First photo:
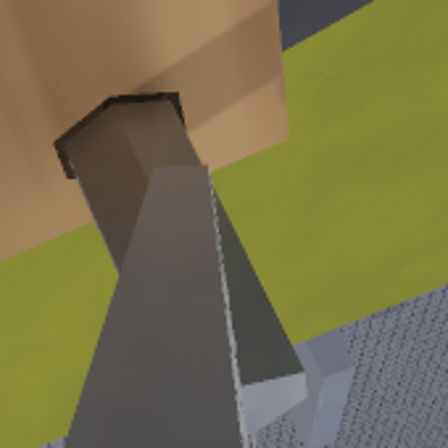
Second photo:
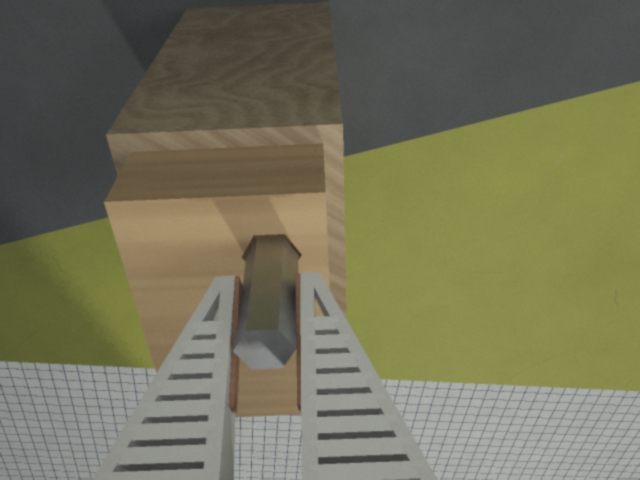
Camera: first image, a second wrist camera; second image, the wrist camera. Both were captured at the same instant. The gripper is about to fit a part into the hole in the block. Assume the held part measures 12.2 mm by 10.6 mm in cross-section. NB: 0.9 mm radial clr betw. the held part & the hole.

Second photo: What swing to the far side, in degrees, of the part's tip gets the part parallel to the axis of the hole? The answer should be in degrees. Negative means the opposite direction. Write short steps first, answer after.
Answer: Tip at (272, 256)
20 mm back along its center line: (267, 316)
If it were straight, that would be at (267, 316)
The difference has a component of 0.1 px to the far side
At about 3.57 px/mm, that's 0.1 / 3.57 = 0.0 mm
Its back end leans asin(0.0 / 20) = 0° that way
Answer: 0

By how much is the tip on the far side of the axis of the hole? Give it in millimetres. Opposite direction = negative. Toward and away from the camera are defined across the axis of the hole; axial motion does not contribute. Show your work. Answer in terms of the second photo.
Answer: The second photo: tip at (272, 256), hole at (271, 256)
The first photo: tip at (122, 138), hole at (121, 136)
Let g be the gap along the axis, d the offset away from the second photo's camera, and s the offset to the right in the second photo
s ≈ 0.2 mm
In the second photo it looks 0.1 mm out along the axis: 0.61 g + 0.79 d = 0.1
In the first photo it looks 0.2 mm out along the axis: 0.85 g - 0.12 d + 0.51 s = 0.2
Solving: g = 0.1 mm, d = 0.0 mm
Answer: 0.0
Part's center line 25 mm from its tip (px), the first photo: (228, 367)
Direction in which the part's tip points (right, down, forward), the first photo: [-0.43, -0.77, 0.47]
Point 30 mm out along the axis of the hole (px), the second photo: (263, 351)
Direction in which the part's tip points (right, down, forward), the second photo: [-0.02, -0.59, 0.81]
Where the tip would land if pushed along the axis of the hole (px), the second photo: (272, 256)
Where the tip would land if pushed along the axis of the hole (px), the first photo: (121, 137)
